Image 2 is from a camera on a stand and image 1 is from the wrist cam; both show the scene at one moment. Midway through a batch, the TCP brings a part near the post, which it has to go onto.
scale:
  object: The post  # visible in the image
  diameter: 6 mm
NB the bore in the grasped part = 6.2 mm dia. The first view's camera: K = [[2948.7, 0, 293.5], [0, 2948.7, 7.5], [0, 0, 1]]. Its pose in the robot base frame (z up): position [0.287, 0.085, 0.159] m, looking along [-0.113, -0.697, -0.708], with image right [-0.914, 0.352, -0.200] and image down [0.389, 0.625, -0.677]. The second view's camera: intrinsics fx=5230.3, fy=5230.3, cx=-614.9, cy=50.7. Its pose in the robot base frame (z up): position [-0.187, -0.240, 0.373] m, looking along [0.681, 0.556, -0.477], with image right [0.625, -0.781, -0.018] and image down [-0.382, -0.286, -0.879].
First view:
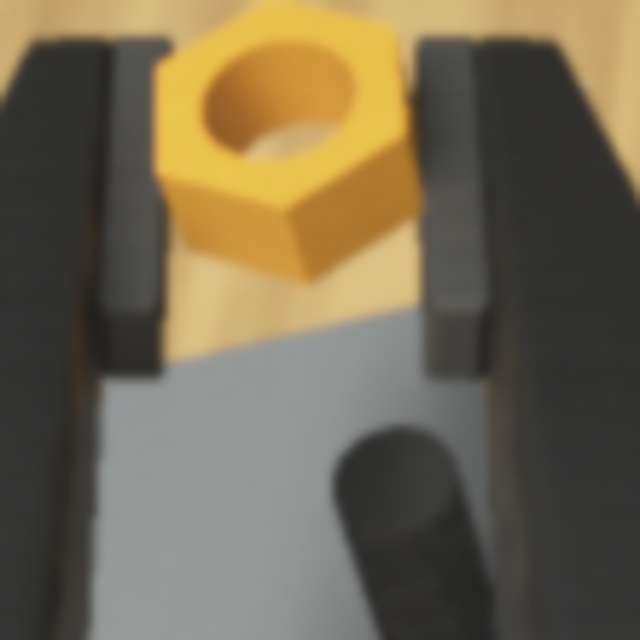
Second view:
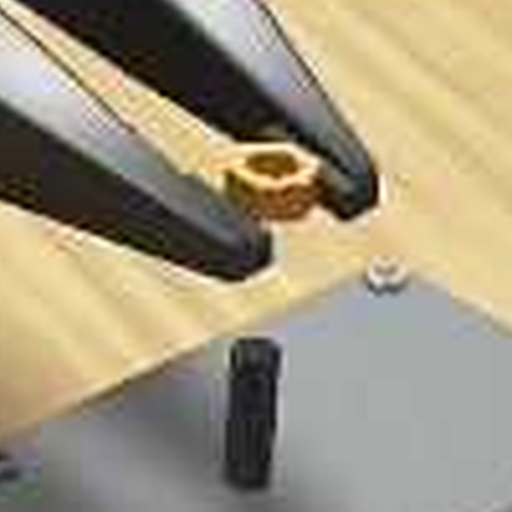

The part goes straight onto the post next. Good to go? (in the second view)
Yes. It's lined up and straight, so slide it straight on.
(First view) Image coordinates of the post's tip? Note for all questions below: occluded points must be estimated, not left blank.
(393, 476)
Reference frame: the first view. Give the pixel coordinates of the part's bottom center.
(303, 183)
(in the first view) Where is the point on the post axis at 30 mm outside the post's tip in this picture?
(251, 23)
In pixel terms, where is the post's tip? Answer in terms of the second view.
(255, 348)
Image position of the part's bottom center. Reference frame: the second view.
(270, 203)
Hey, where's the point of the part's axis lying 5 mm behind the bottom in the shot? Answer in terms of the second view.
(273, 165)
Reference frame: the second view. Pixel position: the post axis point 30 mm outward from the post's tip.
(272, 123)
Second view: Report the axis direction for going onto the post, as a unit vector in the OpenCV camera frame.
[0.02, 0.88, 0.48]
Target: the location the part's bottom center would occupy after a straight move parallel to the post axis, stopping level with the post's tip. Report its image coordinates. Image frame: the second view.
(260, 351)
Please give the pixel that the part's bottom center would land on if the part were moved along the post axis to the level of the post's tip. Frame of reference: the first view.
(390, 464)
